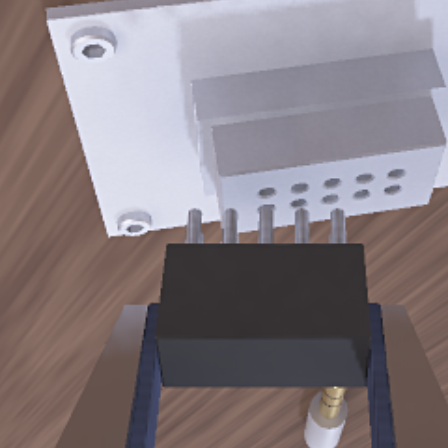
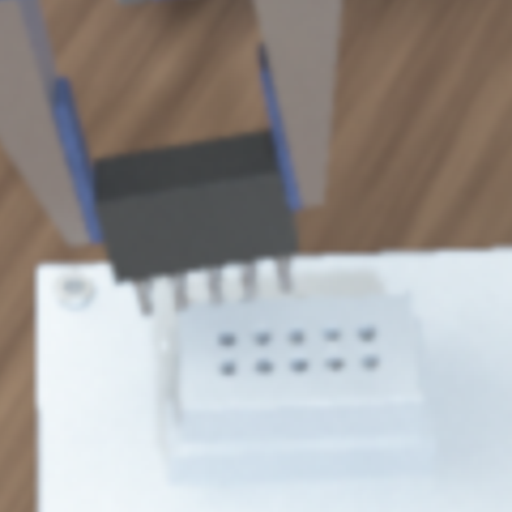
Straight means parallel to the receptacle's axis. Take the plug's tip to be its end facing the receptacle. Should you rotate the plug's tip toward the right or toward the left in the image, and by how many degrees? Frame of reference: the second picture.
Toward the left, 11°
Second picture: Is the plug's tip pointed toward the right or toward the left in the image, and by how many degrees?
Toward the right, 11°
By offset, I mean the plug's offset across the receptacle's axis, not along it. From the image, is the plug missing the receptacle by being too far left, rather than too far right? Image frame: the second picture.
Yes
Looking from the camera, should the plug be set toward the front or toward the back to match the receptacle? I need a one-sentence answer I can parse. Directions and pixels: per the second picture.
It should be set toward the front.
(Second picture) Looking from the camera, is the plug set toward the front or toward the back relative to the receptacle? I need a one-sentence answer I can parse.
It is set toward the back.
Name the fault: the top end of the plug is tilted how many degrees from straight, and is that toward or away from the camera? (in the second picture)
13 degrees away from the camera
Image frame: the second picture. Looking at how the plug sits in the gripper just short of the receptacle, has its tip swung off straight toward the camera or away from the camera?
Its tip has swung 13° toward the camera.
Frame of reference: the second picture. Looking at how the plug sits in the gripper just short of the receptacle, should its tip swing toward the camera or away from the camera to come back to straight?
Its tip should swing 13° away from the camera.
